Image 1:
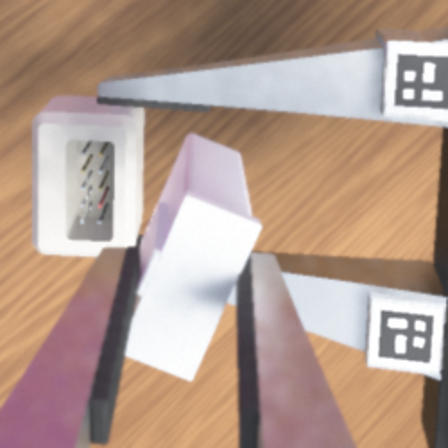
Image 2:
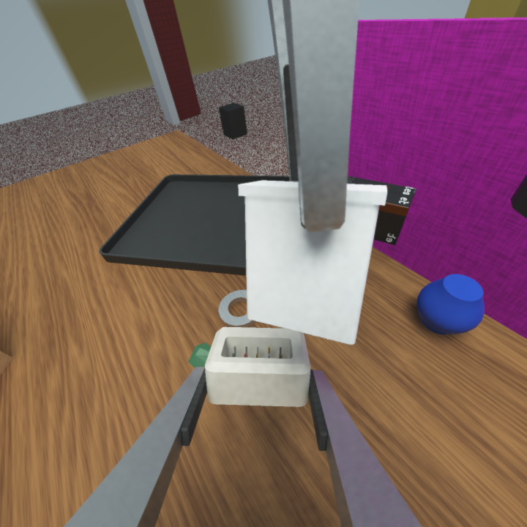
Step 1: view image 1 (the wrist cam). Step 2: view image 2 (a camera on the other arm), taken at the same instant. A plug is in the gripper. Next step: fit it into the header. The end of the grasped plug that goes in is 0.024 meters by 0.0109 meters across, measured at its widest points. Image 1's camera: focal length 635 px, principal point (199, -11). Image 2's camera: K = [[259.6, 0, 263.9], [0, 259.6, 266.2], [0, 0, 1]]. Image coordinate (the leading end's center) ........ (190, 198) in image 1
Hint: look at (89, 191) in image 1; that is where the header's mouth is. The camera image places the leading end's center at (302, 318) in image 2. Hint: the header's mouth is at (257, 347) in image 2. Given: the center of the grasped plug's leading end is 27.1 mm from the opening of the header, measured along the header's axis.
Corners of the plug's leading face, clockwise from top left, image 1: (188, 131), (242, 153), (192, 264), (140, 243)
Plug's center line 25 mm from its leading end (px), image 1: (189, 272)
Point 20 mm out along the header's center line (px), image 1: (69, 233)
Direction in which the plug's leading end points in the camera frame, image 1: [-0.01, -0.11, 0.99]
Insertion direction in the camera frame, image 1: [0.04, -0.11, 0.99]
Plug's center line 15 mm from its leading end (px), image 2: (307, 258)
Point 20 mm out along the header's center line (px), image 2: (257, 296)
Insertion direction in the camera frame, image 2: [-0.01, 0.94, 0.34]
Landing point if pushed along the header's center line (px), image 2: (296, 406)
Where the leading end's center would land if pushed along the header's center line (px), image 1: (196, 147)
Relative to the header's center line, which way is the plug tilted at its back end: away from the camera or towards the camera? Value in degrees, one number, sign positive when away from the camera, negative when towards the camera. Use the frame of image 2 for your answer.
-2
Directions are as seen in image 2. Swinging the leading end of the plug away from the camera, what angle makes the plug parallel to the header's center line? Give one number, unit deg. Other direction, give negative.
-2
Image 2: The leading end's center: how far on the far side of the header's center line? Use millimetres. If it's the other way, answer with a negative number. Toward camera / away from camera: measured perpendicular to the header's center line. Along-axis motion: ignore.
-24.4
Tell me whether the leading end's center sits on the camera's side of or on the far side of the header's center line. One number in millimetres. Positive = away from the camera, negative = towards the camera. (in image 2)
-24.4
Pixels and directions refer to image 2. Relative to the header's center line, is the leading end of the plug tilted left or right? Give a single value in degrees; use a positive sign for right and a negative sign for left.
0
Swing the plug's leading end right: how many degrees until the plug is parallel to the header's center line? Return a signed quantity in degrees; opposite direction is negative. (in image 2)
0
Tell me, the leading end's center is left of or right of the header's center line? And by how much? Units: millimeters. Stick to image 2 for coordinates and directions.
Right, 12.4 mm
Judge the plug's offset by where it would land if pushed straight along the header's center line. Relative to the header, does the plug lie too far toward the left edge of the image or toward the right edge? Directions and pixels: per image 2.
It lies too far toward the right edge.
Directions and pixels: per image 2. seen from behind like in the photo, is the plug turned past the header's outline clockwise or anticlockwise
clockwise
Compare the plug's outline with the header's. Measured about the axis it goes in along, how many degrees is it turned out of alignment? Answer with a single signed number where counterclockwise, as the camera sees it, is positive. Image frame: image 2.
-21 degrees
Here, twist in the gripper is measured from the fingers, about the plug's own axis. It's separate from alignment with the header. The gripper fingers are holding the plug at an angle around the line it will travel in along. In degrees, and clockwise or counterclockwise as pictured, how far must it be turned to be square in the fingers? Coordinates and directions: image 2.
21 degrees, counterclockwise
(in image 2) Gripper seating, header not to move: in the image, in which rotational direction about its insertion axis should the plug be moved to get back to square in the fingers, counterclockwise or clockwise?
Counterclockwise
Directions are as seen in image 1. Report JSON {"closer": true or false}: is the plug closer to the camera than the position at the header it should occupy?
{"closer": true}
